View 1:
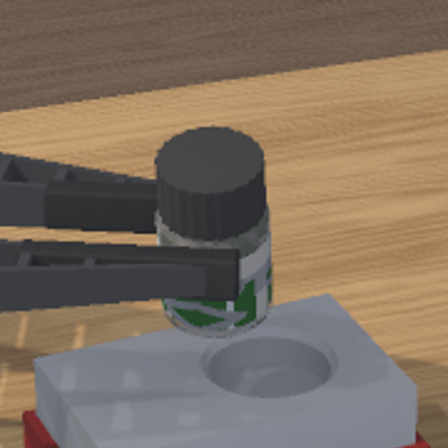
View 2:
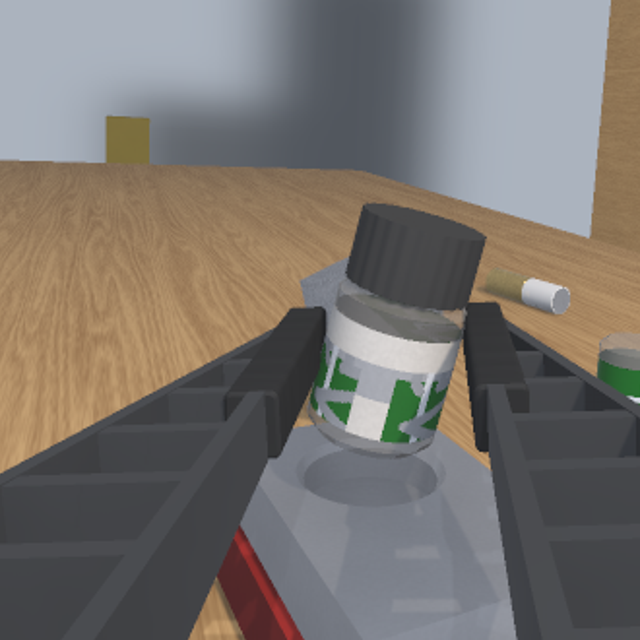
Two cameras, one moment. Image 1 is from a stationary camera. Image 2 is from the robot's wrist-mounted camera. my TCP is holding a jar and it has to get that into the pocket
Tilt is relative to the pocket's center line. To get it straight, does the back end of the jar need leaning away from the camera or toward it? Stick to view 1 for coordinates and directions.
Away from the camera

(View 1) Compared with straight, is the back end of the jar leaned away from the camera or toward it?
Toward the camera

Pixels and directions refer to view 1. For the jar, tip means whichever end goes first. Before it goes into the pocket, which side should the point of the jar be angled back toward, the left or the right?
It should be angled back toward the left.

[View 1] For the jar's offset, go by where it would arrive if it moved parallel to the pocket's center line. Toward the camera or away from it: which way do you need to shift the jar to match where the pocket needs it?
Toward

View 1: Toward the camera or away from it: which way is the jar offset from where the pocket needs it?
Away
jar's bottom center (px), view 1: x=217, y=308
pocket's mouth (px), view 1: x=269, y=361
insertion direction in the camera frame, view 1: [0.02, 0.89, 0.46]
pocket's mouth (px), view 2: x=371, y=468
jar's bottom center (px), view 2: x=368, y=431
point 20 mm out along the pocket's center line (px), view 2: x=377, y=368
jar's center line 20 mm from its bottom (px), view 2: x=397, y=325
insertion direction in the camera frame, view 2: [-0.06, 0.99, 0.13]
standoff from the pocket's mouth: 12.0 mm
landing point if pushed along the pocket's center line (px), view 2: x=364, y=496
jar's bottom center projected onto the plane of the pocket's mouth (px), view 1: x=218, y=358
